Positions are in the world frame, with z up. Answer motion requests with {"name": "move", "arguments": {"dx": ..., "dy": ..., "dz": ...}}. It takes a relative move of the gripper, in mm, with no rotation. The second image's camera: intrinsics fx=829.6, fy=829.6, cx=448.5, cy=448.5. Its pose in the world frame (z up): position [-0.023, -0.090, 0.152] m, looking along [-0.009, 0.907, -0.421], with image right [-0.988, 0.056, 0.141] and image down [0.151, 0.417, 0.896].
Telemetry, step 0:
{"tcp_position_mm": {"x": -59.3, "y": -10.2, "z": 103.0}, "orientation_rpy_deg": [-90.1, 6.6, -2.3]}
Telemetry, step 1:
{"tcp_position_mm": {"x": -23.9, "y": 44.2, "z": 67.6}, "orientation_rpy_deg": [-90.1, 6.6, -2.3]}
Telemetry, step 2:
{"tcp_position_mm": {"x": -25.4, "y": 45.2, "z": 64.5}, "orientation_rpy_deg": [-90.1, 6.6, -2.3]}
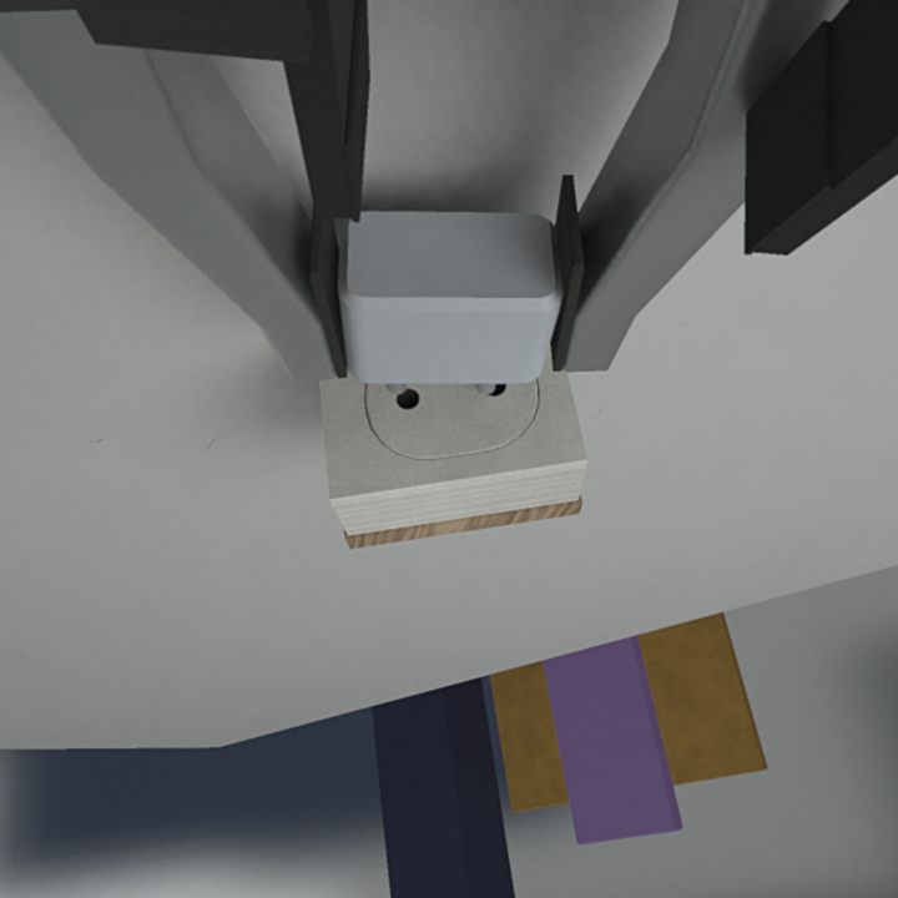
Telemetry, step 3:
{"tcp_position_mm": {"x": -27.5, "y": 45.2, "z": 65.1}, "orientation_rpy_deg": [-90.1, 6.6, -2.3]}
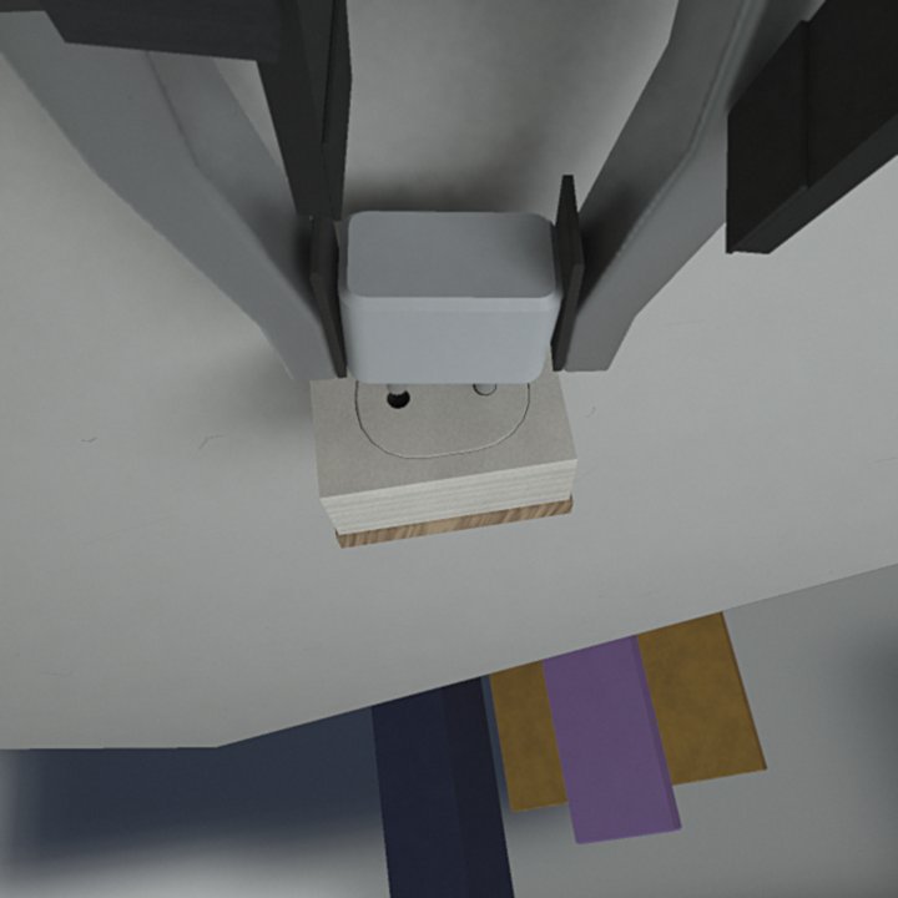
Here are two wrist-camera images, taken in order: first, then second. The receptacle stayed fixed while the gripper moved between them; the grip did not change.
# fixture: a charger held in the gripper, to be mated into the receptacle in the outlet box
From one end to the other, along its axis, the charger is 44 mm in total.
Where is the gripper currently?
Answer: {"x": -27.5, "y": 45.2, "z": 65.1}
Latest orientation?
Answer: [-90.1, 6.6, -2.3]
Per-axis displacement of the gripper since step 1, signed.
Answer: {"x": -3.6, "y": 1.0, "z": -2.5}
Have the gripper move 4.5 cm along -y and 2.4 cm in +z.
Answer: {"name": "move", "arguments": {"dx": 0.0, "dy": -45.0, "dz": 24.0}}
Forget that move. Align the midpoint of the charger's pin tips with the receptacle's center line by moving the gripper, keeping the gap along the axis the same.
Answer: {"name": "move", "arguments": {"dx": 0.0, "dy": 0.0, "dz": 0.0}}
